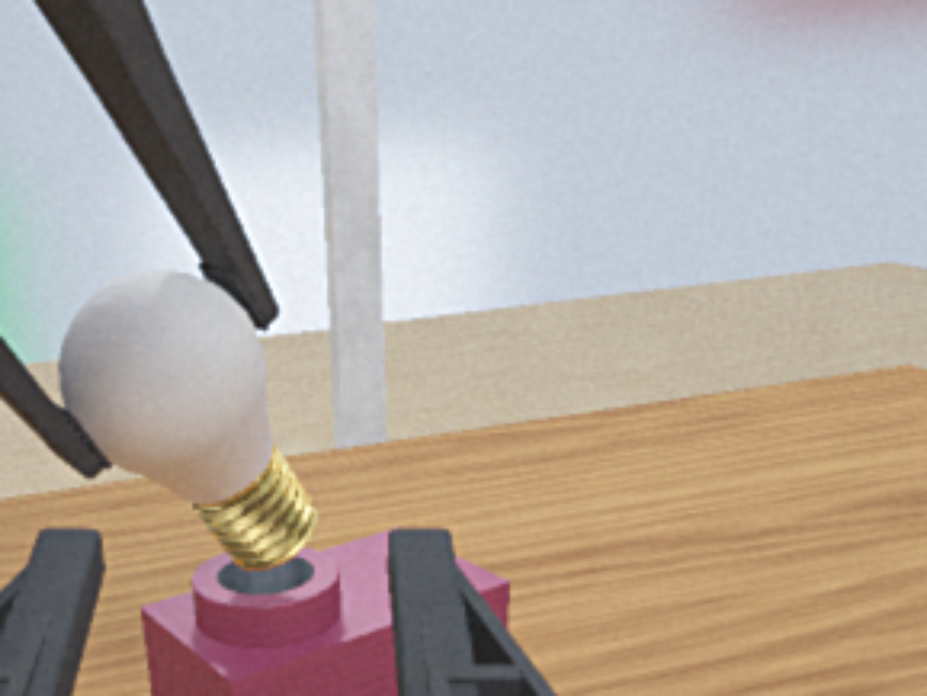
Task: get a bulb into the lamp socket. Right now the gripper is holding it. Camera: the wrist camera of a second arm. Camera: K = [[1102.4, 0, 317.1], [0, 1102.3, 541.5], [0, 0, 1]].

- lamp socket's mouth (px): (265, 573)
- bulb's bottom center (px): (274, 535)
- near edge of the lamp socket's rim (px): (266, 594)
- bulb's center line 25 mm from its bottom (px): (228, 468)
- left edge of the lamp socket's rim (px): (215, 577)
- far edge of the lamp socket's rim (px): (264, 553)
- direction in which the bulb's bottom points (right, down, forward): [0.43, 0.66, 0.61]
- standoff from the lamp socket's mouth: 12.9 mm
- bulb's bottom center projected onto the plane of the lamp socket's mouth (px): (278, 581)
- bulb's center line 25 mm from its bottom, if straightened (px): (268, 443)
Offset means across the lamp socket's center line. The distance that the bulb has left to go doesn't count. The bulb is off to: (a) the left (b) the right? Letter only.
b
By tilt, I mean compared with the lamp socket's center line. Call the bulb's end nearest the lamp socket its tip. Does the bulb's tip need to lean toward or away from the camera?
It needs to lean toward the camera.
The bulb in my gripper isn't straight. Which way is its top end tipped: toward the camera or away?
Toward the camera.
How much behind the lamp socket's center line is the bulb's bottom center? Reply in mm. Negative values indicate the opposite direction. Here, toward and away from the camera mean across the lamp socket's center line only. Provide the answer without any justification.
-5.4
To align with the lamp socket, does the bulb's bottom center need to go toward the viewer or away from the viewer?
away
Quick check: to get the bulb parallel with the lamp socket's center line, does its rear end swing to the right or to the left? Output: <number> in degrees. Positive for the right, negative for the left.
24
